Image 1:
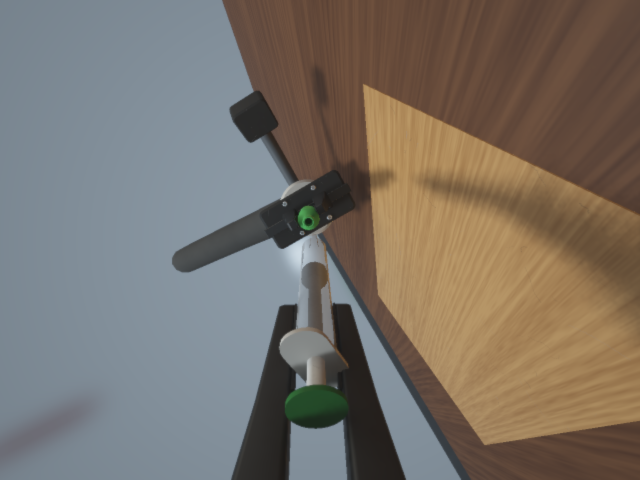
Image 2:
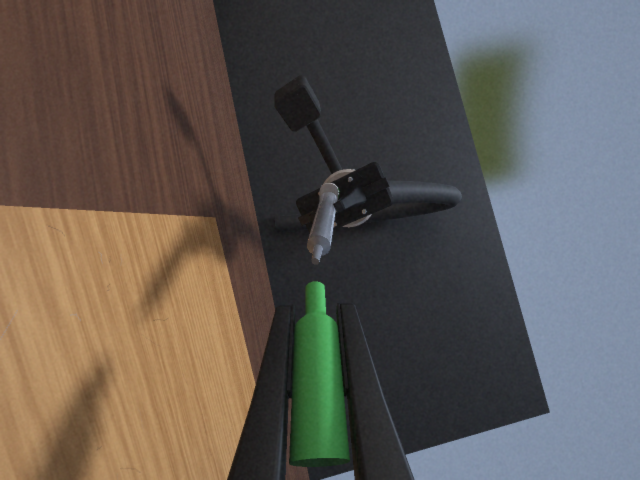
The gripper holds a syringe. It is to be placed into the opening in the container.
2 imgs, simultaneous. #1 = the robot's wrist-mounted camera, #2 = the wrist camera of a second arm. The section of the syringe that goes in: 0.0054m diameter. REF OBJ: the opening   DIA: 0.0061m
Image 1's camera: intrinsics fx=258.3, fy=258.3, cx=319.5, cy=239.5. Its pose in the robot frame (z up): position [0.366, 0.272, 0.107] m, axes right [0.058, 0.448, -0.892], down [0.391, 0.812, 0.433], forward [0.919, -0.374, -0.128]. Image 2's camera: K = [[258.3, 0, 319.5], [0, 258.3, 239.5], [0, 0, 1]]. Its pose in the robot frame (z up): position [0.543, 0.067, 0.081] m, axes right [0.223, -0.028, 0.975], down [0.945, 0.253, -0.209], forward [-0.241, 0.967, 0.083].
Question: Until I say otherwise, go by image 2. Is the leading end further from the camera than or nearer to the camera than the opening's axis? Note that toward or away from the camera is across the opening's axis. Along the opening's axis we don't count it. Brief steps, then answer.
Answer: Leading end at (315, 261), opening at (315, 286)
Gap along the axis ≈ 22.7 mm
Pushed straight in, it lands at (316, 296)
Its miss has a component of 9.8 px further from the camera
Scale that way ≈ 1.26 px/mm
Offset = 9.8 / 1.26 = 7.8 mm
Final answer: Further
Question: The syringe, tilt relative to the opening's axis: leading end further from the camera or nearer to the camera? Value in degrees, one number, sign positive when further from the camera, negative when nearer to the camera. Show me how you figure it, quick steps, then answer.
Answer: Leading end at (315, 261)
50 mm back along its center line: (323, 221)
If it were straight, that would be at (313, 207)
The difference has a component of 13.0 px further from the camera
At about 1.14 px/mm, that's 13.0 / 1.14 = 11.4 mm
Its tail end leans asin(11.4 / 50) = 13° that way, so its leading end points nearer to the camera
Final answer: -13
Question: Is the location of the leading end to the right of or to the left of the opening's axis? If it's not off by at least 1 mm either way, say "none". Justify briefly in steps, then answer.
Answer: Leading end at (315, 261), opening at (315, 286)
Gap along the axis ≈ 22.7 mm
Pushed straight in, it lands at (316, 296)
Its miss has a component of 0.9 px to the right
Scale that way ≈ 2.13 px/mm
Offset = 0.9 / 2.13 = 0.4 mm
Final answer: none
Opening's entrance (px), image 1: (308, 222)
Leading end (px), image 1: (313, 236)
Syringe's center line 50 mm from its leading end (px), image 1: (314, 281)
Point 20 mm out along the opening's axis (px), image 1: (308, 225)
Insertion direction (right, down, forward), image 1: [-0.04, -0.18, 0.98]
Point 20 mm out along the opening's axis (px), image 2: (314, 255)
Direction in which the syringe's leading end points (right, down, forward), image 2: [-0.11, 0.49, -0.86]
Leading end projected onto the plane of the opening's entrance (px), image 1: (313, 231)
